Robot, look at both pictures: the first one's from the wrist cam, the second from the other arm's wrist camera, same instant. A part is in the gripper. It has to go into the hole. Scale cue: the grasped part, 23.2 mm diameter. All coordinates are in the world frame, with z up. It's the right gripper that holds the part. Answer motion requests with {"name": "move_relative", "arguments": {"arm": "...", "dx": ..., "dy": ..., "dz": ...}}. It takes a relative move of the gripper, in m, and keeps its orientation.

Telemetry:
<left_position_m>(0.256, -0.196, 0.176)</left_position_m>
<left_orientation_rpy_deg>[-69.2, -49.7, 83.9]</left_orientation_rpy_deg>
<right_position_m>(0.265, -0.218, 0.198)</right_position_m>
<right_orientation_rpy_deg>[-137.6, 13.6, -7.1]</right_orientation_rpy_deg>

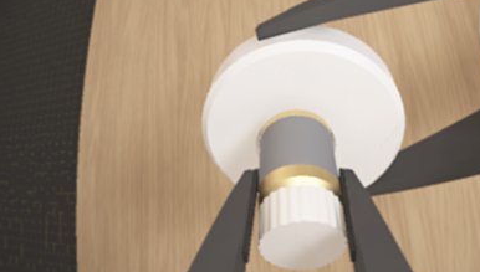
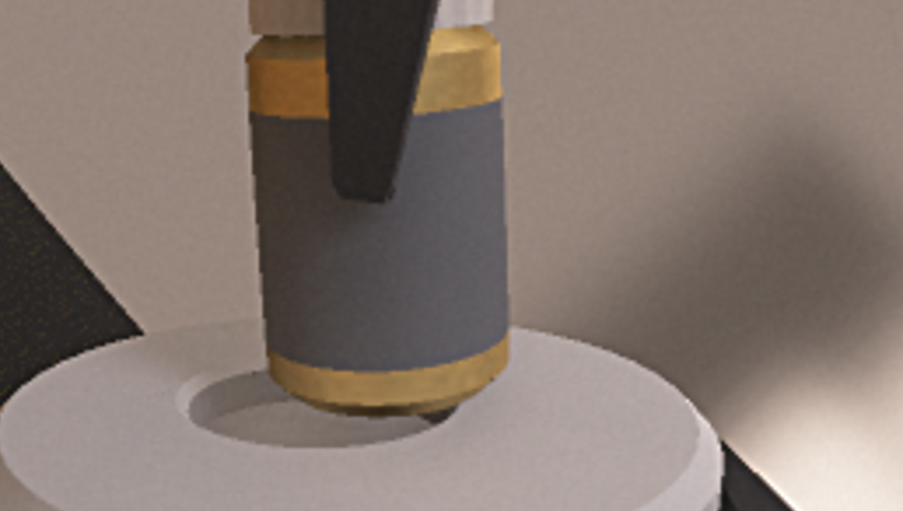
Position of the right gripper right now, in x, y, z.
(0.265, -0.218, 0.198)
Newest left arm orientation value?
[-69.2, -49.7, 83.9]
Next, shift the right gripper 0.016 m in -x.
{"name": "move_relative", "arguments": {"arm": "right", "dx": -0.016, "dy": 0.000, "dz": 0.000}}
